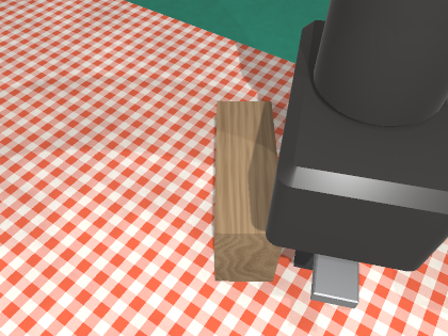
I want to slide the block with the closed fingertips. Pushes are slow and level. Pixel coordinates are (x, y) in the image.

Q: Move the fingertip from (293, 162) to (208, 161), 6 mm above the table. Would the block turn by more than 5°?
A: Yes.
